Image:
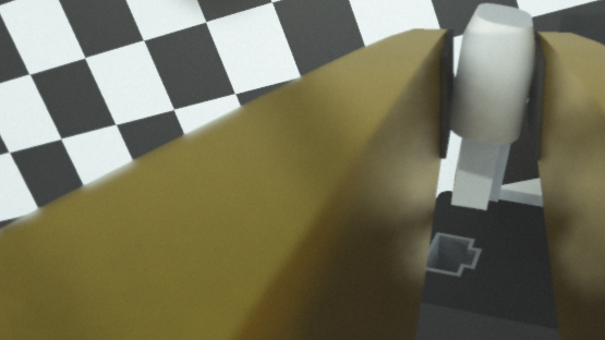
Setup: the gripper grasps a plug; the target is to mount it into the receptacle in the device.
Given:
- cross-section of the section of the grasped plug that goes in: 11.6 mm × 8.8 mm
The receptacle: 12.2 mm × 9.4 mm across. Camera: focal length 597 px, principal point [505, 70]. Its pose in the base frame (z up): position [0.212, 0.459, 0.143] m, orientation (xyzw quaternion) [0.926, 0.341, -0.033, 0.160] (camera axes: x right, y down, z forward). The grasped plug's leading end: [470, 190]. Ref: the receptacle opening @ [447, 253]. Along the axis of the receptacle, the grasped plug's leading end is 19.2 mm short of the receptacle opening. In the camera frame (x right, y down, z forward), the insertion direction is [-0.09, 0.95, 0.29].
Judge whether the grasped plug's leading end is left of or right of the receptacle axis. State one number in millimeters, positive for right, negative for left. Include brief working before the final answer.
Leading end at [470, 190], receptacle at [447, 253]
Gap along the axis ≈ 19.2 mm
Pushed straight in, it lands at [462, 274]
Its miss has a component of 16.5 px right
Scale that way ≈ 4.78 px/mm
Offset = 16.5 / 4.78 = 3.5 mm
=> 3.5

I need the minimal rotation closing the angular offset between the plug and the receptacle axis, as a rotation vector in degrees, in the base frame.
[-2, -2, 6]

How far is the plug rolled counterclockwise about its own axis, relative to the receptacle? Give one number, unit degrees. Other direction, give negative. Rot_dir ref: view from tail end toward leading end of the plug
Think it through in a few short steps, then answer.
Across its leading end, its midline runs from [447, 187] to [492, 194]
Matched to the receptacle, that would run from [448, 184] to [491, 196]
So it's rolled about 11° counterclockwise
=> 11

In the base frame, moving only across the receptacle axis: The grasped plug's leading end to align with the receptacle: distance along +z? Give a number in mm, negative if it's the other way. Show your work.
Move right ≈ -3.4 mm, along [0.82, 0.54, -0.20]
Move farther from the camera ≈ 7.1 mm, along [-0.17, -0.11, -0.98]
z: -3.4 × -0.2 + 7.1 × -0.98 = -6.3 mm
=> -6.3

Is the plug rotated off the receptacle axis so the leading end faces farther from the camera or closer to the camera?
farther

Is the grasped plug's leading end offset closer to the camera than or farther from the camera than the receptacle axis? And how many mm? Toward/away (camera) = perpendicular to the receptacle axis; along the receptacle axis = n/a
7.1 mm closer

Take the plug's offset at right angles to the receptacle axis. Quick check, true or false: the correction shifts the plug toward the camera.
False

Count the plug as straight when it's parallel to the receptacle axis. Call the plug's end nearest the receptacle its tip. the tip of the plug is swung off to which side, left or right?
left

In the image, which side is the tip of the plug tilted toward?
Left

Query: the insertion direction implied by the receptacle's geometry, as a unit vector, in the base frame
[0.55, -0.83, 0.00]

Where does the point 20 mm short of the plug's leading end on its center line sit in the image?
[488, 98]

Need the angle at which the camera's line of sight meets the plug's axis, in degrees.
57

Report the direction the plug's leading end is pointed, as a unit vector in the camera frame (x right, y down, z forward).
[-0.19, 0.92, 0.35]

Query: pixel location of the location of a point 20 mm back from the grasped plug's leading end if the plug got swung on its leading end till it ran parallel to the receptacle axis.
[478, 94]

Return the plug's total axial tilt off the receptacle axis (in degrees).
7
